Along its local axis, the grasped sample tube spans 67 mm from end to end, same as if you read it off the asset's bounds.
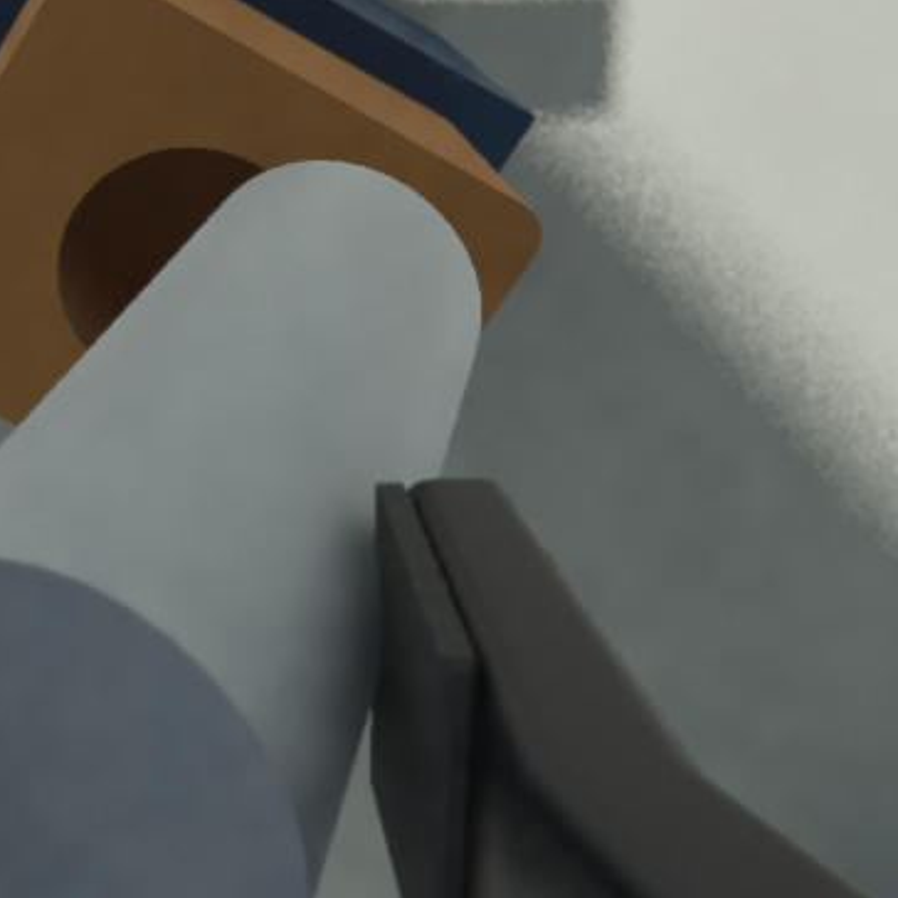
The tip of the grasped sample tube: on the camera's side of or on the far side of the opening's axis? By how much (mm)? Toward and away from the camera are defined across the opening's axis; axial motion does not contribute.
Camera's side, 0.5 mm
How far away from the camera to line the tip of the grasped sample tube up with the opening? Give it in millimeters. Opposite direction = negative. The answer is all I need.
0.5
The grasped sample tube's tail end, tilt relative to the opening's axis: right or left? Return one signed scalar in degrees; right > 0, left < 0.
-21
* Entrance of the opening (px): (188, 273)
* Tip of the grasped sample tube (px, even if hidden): (335, 291)
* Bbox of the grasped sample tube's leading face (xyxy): [215, 171, 467, 408]
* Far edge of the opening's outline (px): (223, 390)
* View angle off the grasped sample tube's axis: 26 degrees
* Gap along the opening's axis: 14.3 mm
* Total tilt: 22 degrees
